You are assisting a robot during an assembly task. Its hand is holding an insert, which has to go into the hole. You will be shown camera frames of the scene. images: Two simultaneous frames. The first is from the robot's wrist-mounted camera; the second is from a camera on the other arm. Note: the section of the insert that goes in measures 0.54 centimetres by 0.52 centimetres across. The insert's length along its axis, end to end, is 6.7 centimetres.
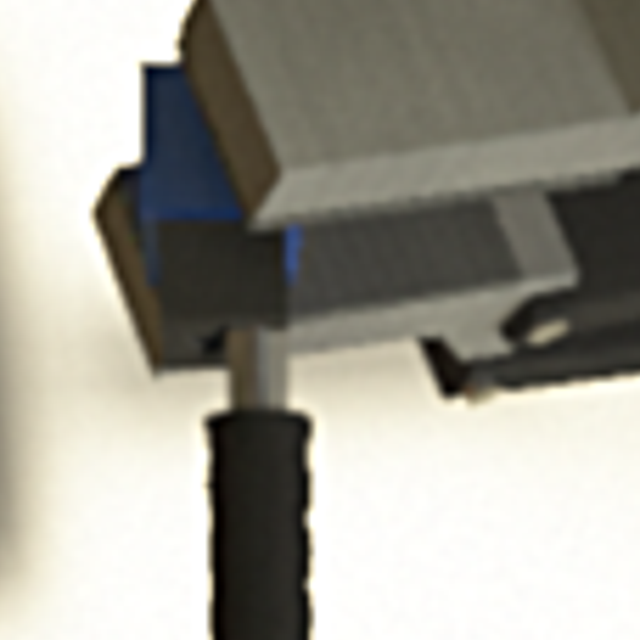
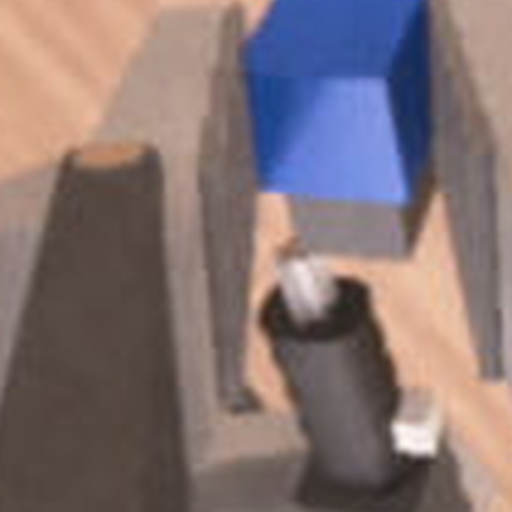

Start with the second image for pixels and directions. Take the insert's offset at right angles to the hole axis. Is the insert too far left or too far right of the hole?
left
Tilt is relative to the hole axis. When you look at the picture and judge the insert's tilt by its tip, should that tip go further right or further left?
The tip should go further right.
